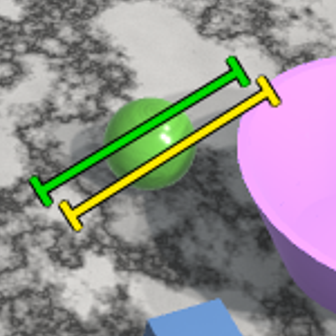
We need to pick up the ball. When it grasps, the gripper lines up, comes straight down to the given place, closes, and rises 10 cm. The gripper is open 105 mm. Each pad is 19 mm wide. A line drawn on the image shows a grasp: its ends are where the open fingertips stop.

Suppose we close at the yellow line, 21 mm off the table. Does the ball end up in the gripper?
Yes
